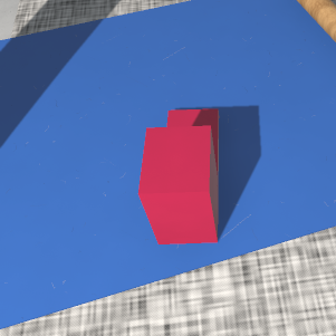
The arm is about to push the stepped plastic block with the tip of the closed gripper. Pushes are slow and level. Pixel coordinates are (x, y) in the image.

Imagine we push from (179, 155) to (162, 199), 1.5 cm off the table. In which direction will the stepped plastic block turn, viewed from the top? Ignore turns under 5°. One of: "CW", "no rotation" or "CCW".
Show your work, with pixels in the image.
In the image, it goes mostly down.
The center of mass is at (185, 179). Projected to the push's height, it's at (187, 191).
The push's line passes left of the center of mass.
Pushing down, left of the center of mass, turns it counterclockwise.
Answer: CCW
